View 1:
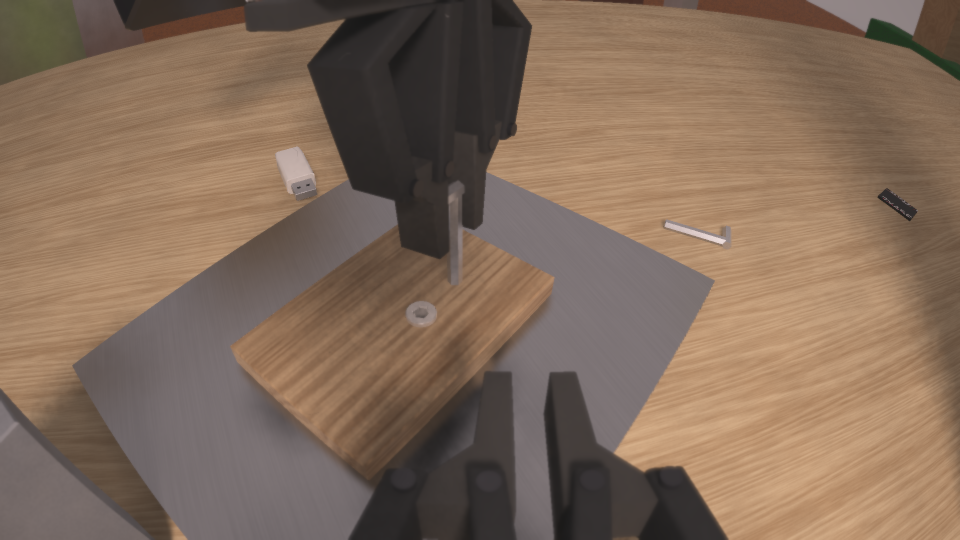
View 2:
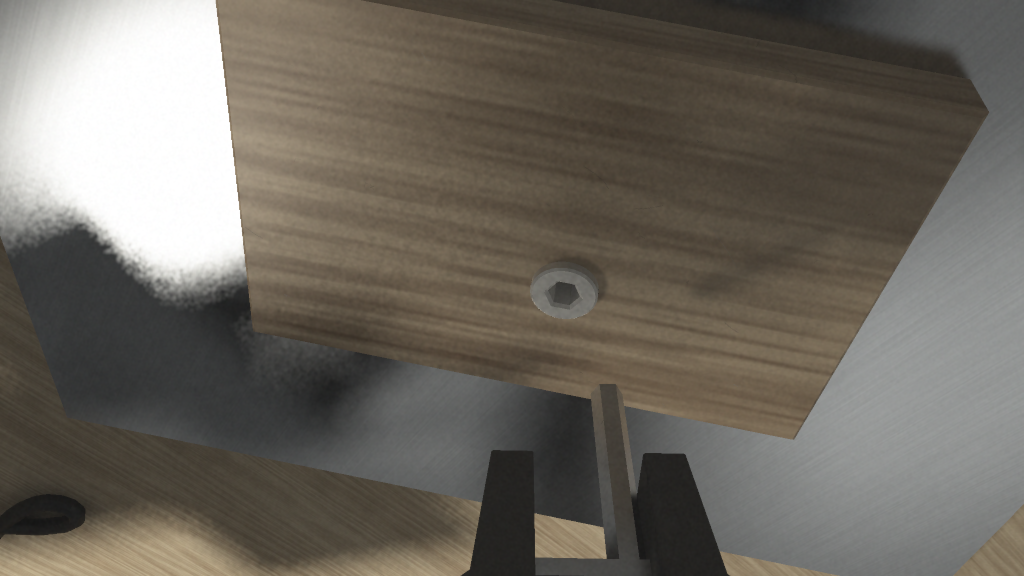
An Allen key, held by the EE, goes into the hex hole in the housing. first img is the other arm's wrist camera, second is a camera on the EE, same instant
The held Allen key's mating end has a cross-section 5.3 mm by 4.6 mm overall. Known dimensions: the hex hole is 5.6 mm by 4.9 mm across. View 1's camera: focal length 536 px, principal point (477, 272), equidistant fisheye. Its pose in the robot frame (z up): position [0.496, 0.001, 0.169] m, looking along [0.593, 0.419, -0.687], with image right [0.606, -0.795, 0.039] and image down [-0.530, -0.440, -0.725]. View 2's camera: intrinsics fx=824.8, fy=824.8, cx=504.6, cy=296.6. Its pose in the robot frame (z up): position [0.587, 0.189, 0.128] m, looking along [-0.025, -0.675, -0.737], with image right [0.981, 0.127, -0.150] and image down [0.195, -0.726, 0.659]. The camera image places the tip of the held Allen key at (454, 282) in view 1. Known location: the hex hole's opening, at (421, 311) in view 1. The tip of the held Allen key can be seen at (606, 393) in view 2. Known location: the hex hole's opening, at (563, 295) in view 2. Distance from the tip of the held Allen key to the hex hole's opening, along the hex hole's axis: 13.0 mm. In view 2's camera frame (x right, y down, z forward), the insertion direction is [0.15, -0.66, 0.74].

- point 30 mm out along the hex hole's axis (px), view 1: (418, 251)
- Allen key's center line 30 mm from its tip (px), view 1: (454, 207)
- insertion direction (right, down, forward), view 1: [-0.04, 0.73, 0.69]
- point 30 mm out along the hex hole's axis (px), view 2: (543, 430)
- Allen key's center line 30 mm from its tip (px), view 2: (624, 540)
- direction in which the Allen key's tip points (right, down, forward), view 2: [0.02, -0.58, 0.81]
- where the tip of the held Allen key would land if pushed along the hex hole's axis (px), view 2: (610, 338)
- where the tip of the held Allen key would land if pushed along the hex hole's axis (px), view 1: (454, 306)
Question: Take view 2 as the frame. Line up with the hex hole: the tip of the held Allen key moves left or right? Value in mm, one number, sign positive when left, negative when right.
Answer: +9.0
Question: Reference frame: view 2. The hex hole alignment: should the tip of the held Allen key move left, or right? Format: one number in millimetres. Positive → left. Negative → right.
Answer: +9.0
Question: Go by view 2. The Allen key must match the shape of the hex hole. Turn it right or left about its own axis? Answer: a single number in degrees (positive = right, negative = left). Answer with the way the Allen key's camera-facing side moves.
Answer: +7
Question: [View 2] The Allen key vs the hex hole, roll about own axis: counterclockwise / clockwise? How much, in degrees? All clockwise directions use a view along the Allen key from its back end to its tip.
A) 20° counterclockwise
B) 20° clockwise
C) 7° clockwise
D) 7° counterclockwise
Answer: D
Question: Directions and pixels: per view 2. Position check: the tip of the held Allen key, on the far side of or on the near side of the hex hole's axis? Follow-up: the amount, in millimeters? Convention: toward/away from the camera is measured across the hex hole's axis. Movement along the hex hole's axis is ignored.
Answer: far side, 9.1 mm
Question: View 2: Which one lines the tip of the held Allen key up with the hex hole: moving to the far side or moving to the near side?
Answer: near side
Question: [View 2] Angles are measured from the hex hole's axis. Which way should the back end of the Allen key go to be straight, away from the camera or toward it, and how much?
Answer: Away from the camera, 6 degrees.
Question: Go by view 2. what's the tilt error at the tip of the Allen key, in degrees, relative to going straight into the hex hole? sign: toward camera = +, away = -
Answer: -6°
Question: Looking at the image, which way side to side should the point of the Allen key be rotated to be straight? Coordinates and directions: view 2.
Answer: Right
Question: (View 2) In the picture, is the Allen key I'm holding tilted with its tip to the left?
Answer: Yes
